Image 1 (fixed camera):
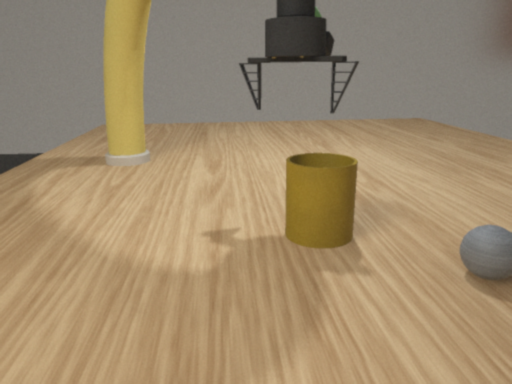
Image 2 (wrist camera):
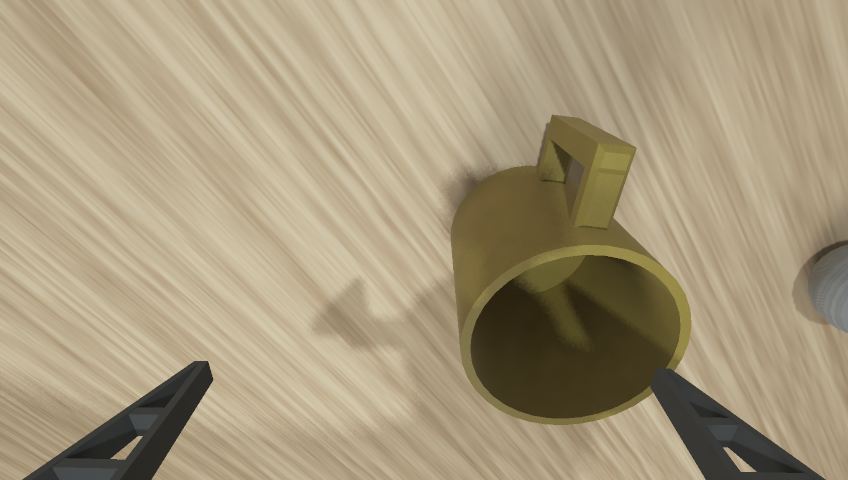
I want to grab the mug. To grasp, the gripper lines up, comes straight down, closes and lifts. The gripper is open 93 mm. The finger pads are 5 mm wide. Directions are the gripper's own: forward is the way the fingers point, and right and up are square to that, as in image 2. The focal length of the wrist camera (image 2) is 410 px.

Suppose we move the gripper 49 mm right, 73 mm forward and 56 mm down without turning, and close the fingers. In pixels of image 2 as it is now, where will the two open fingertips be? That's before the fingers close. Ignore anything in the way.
[436, 349] and [654, 352]

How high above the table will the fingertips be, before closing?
64 mm

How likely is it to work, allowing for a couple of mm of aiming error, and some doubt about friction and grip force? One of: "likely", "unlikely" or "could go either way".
could go either way

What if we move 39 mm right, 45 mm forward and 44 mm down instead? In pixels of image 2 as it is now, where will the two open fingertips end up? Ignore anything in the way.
[408, 375] and [672, 380]

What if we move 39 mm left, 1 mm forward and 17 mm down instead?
[63, 419] and [462, 426]

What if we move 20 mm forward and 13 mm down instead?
[257, 353] and [605, 358]

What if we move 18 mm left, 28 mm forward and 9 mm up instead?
[188, 265] and [540, 269]

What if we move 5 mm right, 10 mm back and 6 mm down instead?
[215, 432] and [696, 441]
